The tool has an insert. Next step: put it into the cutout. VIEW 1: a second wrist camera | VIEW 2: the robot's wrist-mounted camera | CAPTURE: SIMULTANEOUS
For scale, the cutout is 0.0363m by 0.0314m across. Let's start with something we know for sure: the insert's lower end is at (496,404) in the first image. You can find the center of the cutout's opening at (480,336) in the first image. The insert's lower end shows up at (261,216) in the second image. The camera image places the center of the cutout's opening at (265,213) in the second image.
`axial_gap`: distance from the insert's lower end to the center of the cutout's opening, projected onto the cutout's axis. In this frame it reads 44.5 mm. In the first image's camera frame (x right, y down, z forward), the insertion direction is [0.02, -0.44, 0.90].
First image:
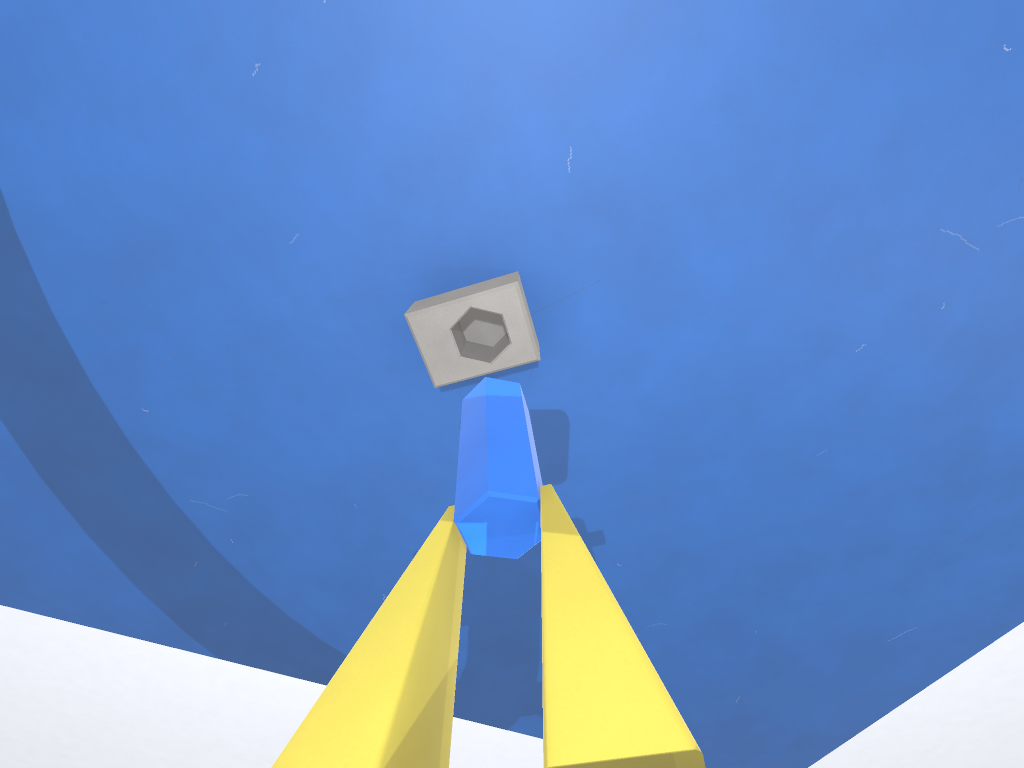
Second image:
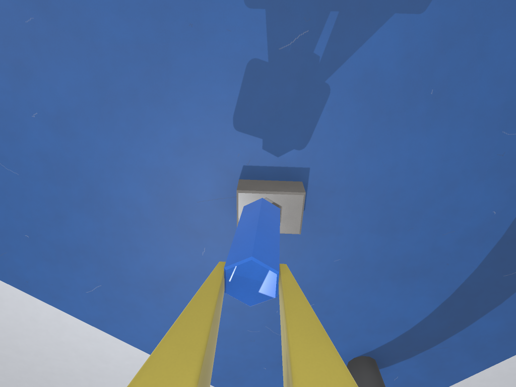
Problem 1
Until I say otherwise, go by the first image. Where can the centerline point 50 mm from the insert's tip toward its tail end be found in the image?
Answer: (499,466)
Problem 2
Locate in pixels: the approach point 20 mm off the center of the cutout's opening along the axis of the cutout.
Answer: (477,349)
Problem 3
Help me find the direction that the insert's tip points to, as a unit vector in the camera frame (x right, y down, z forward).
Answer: [-0.06, -0.48, 0.88]
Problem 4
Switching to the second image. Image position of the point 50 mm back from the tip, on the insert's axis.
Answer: (256,249)
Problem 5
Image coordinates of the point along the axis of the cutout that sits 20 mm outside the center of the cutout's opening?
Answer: (265,224)
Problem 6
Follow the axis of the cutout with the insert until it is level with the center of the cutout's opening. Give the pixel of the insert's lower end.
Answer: (261,193)
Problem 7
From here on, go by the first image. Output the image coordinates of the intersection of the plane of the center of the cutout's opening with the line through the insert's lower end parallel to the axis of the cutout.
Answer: (499,369)
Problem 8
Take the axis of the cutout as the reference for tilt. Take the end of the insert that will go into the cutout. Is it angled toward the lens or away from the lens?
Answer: Toward the lens
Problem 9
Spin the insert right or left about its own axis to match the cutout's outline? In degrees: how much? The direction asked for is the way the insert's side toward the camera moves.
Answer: 0°
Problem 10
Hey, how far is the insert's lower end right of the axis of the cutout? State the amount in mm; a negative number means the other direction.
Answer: 14.7
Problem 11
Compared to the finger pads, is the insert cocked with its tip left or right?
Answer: left
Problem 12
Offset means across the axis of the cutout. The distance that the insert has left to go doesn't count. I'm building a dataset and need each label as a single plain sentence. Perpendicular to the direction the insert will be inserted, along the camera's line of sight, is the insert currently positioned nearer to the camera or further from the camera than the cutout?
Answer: It is positioned further from the camera.
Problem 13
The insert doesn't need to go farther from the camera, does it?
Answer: No, it doesn't.
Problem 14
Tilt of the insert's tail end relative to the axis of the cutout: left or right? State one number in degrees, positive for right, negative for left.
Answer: 5
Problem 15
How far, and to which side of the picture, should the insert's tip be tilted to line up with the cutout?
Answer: 5° to the right
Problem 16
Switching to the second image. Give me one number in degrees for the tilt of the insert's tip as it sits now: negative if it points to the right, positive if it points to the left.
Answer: -4°
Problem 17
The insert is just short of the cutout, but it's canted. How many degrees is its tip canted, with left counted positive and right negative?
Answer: -4°
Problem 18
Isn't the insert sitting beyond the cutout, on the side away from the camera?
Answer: No
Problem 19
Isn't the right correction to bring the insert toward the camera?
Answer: No
